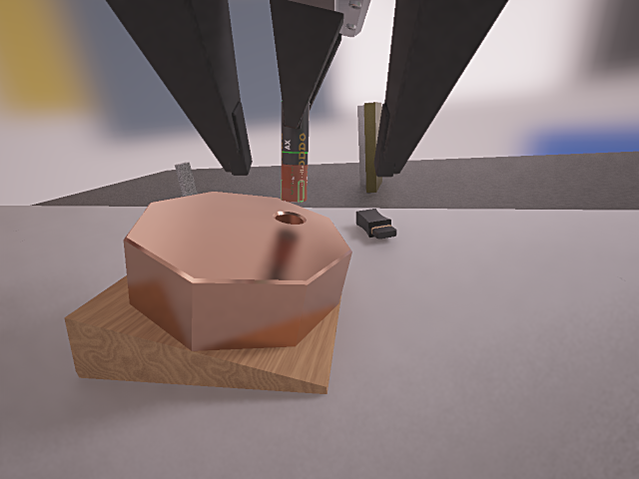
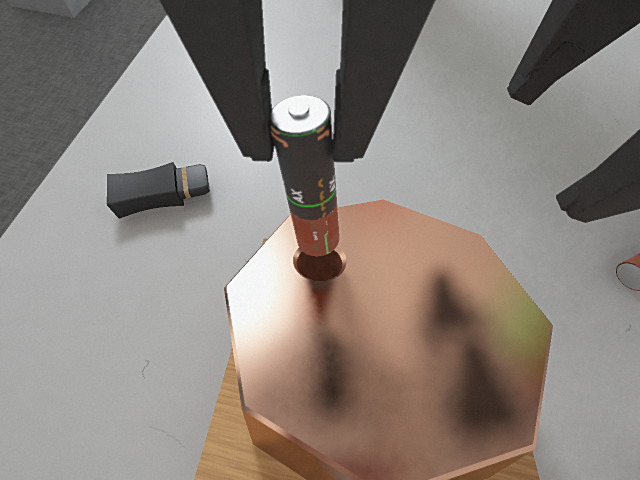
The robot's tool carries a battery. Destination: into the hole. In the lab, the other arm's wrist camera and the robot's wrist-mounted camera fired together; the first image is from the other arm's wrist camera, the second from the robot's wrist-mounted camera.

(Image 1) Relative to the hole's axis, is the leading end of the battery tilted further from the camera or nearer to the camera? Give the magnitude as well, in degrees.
nearer, 7°
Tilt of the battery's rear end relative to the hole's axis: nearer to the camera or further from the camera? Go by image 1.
further
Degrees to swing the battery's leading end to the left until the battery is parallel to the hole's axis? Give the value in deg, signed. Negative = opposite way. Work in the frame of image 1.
8
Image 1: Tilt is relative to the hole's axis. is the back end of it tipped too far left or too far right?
left
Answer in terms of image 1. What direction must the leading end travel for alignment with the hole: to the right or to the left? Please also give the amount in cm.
left, 0.07 cm
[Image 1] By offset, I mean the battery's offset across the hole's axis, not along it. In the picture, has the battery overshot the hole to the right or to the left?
It has overshot to the right.
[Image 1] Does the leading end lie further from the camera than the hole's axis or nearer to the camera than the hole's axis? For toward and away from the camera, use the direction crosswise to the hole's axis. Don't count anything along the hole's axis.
further
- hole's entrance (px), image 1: [289, 217]
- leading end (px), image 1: [293, 200]
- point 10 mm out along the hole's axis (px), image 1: [292, 200]
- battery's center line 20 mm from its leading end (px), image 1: [294, 162]
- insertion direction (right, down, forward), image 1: [-0.18, 0.89, 0.41]
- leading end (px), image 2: [318, 238]
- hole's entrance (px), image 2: [319, 260]
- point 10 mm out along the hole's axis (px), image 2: [320, 240]
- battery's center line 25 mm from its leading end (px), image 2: [310, 187]
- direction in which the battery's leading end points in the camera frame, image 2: [0.10, 0.57, 0.82]
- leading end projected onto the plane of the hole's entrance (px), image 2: [317, 258]
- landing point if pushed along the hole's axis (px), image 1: [291, 217]
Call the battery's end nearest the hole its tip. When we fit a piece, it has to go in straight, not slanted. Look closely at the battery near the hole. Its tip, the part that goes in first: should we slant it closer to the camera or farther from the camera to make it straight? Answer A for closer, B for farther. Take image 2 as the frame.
A
